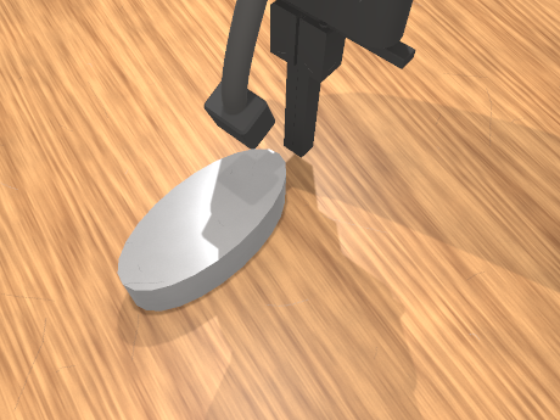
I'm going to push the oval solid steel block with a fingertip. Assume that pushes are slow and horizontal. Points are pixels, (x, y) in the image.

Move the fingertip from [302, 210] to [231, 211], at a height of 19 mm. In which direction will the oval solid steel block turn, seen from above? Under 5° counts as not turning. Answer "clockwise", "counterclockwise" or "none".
counterclockwise

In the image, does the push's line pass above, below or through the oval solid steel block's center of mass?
Above it

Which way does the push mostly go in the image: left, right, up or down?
left
